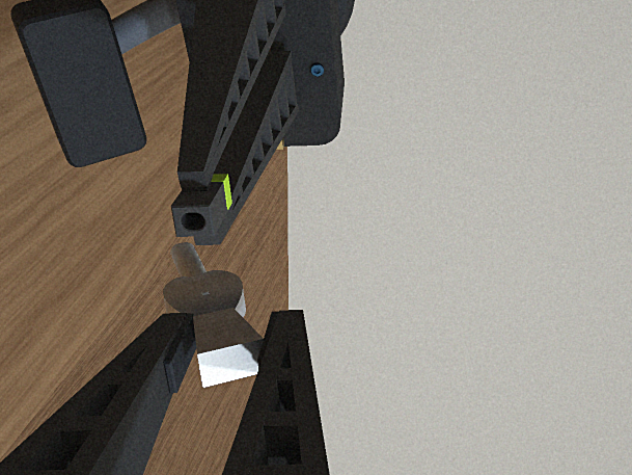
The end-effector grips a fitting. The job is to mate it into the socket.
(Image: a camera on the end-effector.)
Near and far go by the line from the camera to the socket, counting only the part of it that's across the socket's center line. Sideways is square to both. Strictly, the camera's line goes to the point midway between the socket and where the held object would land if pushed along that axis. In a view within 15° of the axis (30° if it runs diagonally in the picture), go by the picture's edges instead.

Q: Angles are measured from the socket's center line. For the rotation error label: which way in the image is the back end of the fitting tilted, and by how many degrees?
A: Right, 20°

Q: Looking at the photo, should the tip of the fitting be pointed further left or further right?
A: It should be pointed further right.

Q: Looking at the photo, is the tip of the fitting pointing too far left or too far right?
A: It's pointing too far left.

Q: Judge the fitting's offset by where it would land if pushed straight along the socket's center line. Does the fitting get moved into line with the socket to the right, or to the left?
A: left

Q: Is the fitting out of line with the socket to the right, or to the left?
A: right
